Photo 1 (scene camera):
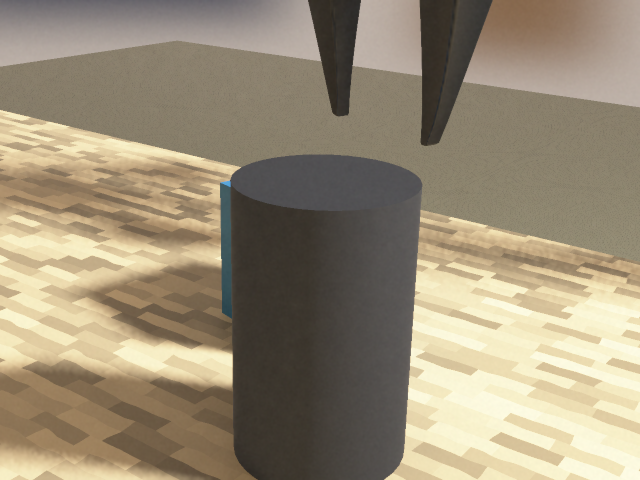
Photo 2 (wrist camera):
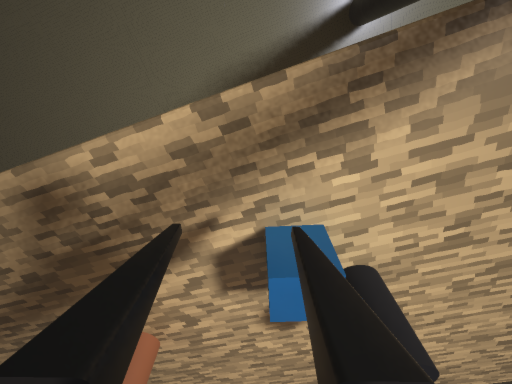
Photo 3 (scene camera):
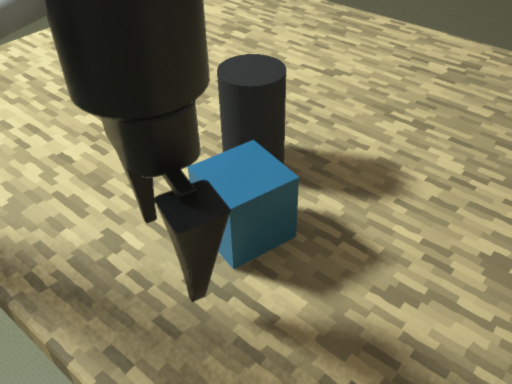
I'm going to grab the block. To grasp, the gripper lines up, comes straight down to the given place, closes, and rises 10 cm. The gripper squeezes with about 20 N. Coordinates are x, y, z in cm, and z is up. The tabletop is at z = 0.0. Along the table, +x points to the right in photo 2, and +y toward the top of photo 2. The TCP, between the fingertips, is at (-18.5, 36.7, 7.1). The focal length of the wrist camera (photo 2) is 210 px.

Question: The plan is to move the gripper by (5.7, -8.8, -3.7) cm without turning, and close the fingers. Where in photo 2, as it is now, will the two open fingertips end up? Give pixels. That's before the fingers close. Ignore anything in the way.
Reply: (262, 271) and (333, 272)

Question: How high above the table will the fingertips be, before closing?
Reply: 3.5 cm

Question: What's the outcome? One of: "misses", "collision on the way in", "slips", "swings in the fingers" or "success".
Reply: success

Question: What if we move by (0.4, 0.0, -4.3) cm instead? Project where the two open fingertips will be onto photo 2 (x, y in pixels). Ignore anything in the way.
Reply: (201, 195) and (288, 197)

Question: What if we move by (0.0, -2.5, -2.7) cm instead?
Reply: (196, 230) and (284, 232)

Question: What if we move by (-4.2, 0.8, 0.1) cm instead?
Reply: (114, 219) and (228, 222)
